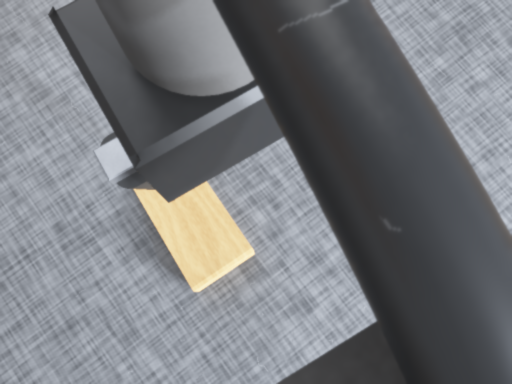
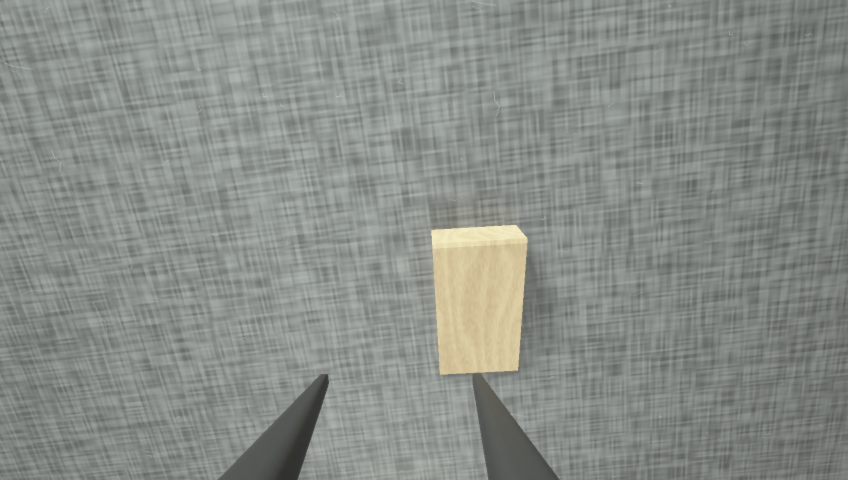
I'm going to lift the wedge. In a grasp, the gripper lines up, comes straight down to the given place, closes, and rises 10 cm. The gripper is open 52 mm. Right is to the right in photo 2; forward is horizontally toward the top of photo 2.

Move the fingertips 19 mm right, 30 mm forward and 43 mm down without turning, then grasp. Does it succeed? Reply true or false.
false
